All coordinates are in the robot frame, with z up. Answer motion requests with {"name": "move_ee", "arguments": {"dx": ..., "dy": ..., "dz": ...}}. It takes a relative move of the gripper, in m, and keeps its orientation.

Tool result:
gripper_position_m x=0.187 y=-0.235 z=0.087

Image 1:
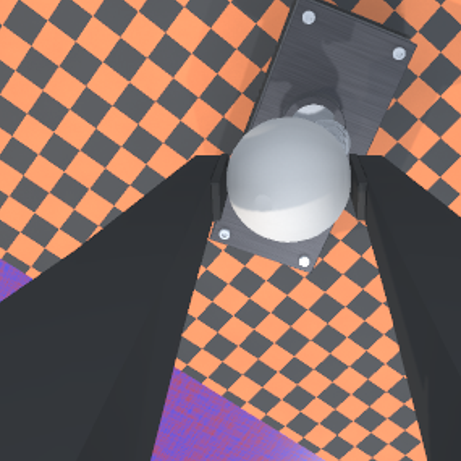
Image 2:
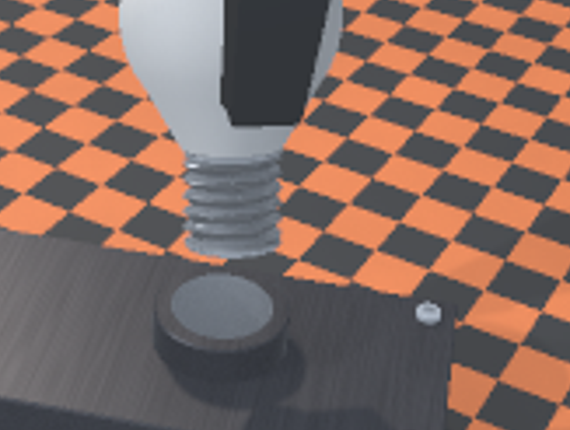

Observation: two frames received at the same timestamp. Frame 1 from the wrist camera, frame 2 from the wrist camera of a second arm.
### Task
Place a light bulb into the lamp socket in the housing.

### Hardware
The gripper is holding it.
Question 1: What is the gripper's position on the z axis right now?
0.087 m

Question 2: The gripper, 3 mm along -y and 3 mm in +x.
{"name": "move_ee", "arguments": {"dx": 0.003, "dy": -0.003, "dz": 0.000}}
